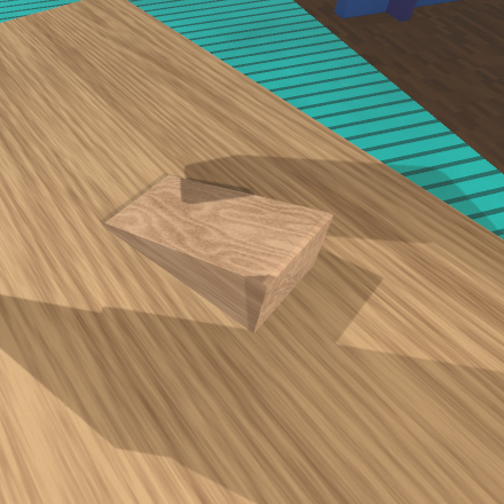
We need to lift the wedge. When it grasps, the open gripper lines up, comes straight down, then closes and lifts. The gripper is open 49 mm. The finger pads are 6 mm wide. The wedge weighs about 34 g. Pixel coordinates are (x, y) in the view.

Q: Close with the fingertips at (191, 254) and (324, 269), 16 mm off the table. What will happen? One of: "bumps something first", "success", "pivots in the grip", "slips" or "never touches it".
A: bumps something first
